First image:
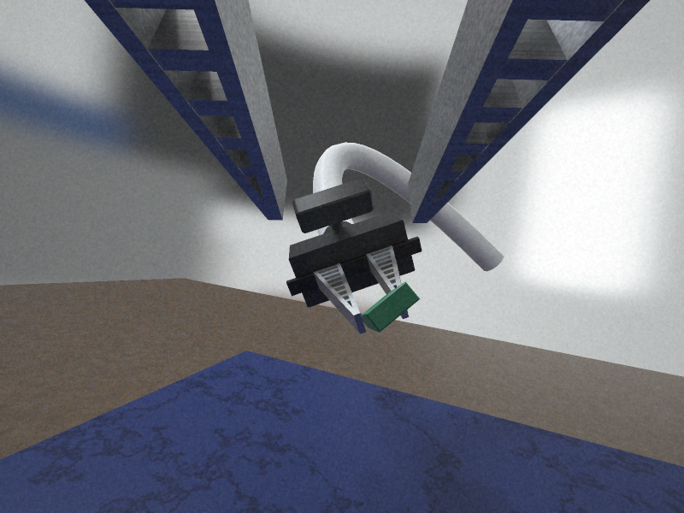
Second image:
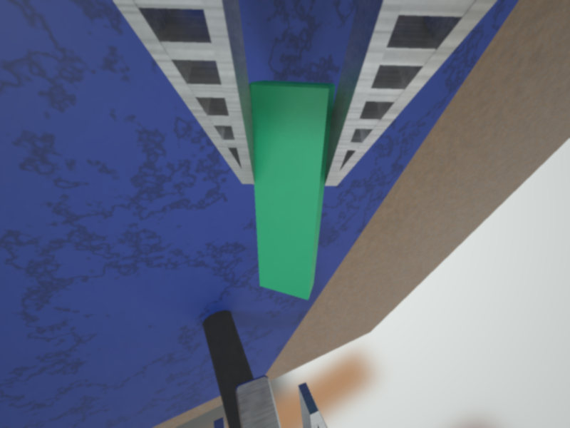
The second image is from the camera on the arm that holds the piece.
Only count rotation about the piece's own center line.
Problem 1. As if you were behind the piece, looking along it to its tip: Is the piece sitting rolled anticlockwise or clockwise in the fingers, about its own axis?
Clockwise

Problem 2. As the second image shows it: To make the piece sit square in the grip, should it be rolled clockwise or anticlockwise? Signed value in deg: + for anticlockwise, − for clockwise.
+19

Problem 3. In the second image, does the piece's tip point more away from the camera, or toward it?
Away
